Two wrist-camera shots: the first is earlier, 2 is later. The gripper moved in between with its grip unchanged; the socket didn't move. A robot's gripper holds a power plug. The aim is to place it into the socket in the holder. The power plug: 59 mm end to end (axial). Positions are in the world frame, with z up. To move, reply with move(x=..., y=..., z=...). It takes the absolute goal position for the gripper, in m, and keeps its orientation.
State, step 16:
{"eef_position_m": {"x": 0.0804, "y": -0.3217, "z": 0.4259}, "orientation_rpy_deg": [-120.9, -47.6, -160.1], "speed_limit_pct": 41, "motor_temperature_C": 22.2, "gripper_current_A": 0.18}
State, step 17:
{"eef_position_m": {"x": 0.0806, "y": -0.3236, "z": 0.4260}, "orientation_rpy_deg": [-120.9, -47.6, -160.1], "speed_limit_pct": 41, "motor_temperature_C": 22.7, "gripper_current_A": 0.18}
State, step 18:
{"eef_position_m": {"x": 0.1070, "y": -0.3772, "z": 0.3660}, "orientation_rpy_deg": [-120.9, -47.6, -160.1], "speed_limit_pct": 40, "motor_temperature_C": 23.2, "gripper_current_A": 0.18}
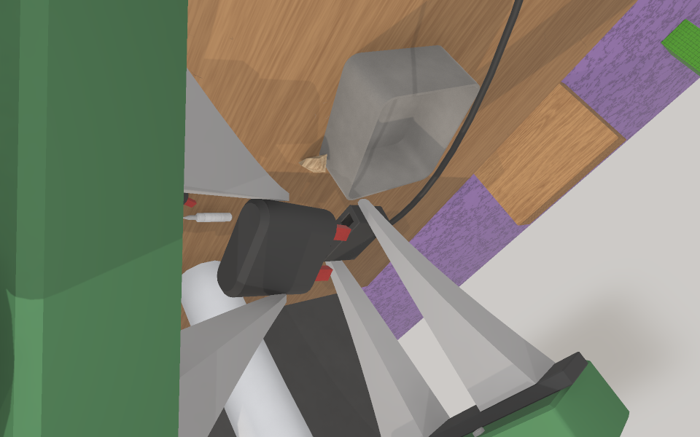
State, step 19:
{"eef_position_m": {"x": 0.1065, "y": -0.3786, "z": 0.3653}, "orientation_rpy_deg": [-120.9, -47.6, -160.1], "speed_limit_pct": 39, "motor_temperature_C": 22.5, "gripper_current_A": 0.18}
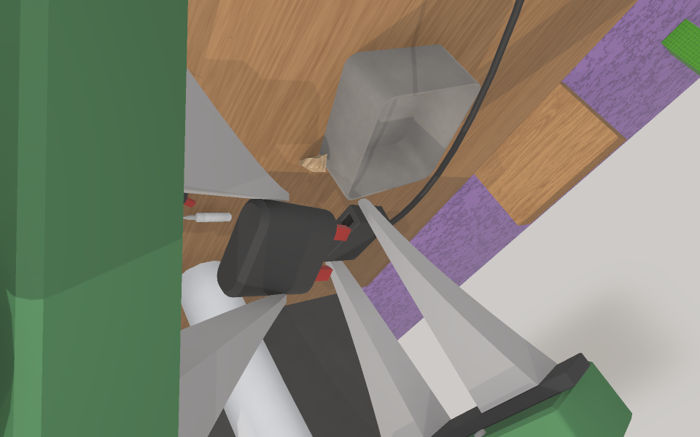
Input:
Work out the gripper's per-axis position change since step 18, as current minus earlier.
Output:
{"x": -0.0005, "y": -0.0014, "z": -0.0007}
